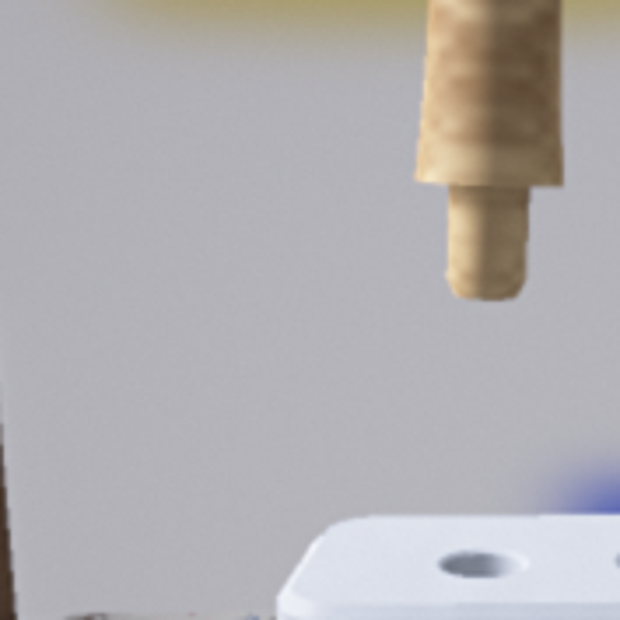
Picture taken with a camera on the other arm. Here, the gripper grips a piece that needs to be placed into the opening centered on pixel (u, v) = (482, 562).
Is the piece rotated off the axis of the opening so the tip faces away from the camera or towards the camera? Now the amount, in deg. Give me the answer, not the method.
5° away
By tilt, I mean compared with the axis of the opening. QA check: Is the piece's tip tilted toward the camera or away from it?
The tip is tilted 5° away from the camera.
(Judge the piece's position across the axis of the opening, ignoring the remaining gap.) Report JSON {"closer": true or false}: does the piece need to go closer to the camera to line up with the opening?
{"closer": true}
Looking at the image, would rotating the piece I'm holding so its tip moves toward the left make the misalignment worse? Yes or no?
Yes
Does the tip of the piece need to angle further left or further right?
Further right
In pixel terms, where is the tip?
(486, 295)
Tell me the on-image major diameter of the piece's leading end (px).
62
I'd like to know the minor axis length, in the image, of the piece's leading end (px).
10
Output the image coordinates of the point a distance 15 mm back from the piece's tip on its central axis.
(490, 152)
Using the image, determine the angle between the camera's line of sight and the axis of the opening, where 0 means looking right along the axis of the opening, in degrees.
71
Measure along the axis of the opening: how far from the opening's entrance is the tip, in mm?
28 mm
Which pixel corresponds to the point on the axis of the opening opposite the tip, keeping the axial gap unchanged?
(477, 301)
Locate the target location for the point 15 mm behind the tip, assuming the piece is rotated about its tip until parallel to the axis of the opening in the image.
(483, 152)
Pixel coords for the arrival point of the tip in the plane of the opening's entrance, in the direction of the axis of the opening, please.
(490, 537)
